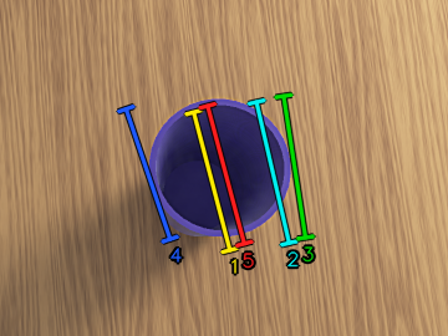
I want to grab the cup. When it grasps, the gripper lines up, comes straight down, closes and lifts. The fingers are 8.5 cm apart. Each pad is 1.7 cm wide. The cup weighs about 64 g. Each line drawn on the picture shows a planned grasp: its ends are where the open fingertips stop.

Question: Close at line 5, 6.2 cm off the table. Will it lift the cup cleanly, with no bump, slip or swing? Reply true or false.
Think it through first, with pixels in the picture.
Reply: Open fingertips: (207, 105) and (244, 243)
Way in: clear.
The fingers overlap it by 2.7 cm from their tips.
Width at the pads: 7.7 cm
Once gripped, the pads press on it about 5° from head-on.
Weight: about 64 g
Center of mass: (207, 184), 0.9 cm horizontally from the middle of where it's gripped
The pads can hold that.
Answer: true
